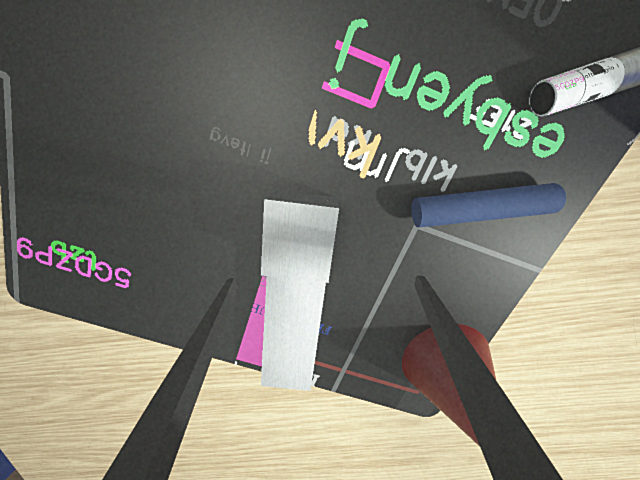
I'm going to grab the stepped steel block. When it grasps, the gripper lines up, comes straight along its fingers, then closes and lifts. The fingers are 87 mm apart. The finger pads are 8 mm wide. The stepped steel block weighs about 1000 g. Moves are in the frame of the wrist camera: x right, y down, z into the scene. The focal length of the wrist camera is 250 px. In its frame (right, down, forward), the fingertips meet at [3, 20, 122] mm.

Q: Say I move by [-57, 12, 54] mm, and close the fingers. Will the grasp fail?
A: Yes.
